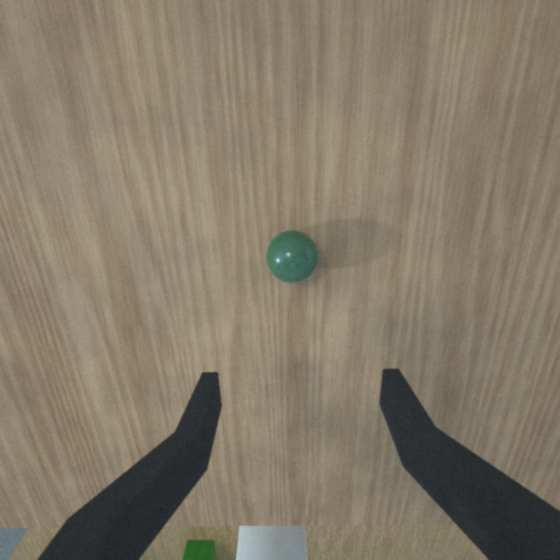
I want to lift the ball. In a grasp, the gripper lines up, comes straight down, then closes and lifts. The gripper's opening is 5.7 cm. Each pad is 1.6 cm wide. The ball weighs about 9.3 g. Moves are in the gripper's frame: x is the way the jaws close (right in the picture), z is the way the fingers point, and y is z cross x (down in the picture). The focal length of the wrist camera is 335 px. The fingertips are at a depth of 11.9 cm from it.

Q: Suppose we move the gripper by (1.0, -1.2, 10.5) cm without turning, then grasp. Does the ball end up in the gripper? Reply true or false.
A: true
